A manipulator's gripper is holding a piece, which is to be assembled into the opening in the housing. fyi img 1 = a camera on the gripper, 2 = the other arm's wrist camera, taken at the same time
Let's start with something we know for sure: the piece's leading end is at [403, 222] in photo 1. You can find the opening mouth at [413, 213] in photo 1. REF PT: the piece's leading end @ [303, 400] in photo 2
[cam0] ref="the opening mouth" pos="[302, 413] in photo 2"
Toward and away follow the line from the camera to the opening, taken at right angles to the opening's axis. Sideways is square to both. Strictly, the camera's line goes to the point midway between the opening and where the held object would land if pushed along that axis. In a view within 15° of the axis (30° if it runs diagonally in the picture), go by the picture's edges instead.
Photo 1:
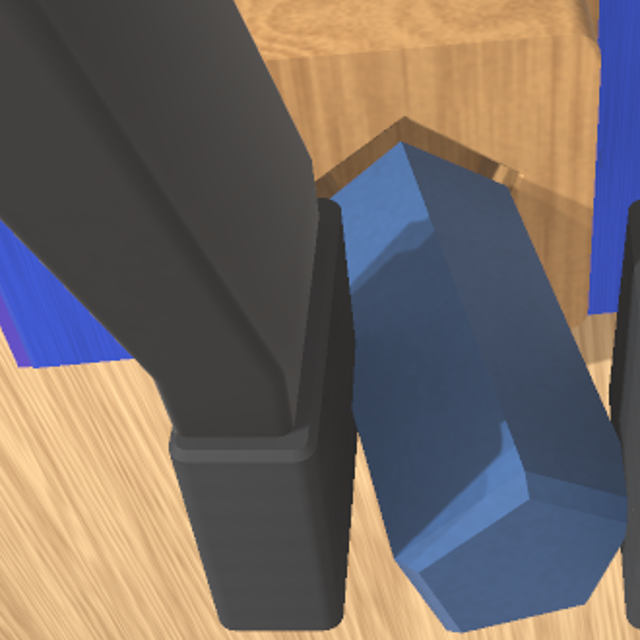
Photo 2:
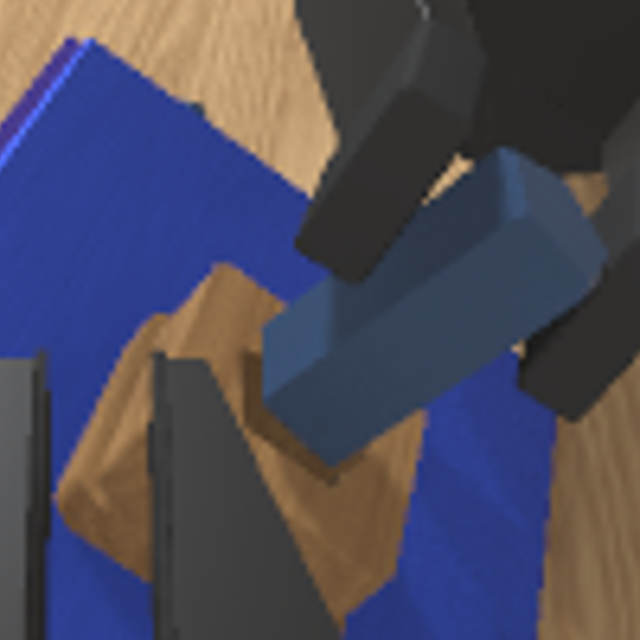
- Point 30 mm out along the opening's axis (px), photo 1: [444, 482]
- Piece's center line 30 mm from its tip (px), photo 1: [496, 485]
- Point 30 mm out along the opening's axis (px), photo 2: [472, 241]
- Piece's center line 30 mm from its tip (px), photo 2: [506, 255]
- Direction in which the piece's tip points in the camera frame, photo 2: [-0.64, 0.50, 0.58]
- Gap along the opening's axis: 1 mm
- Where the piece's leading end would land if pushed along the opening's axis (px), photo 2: [296, 407]
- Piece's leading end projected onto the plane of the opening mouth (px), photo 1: [402, 211]

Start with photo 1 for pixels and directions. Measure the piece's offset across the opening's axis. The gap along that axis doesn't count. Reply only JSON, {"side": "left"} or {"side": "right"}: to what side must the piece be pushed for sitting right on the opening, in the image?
{"side": "right"}

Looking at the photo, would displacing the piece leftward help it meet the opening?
No

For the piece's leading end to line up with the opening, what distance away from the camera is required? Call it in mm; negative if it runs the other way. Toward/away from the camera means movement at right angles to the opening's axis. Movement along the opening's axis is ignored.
0

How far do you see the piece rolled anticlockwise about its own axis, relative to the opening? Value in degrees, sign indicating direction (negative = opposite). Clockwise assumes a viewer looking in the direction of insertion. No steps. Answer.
-1

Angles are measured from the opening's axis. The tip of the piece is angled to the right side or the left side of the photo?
It is angled to the left side.

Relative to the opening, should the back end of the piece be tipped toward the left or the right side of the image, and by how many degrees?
Toward the left side, 9 degrees
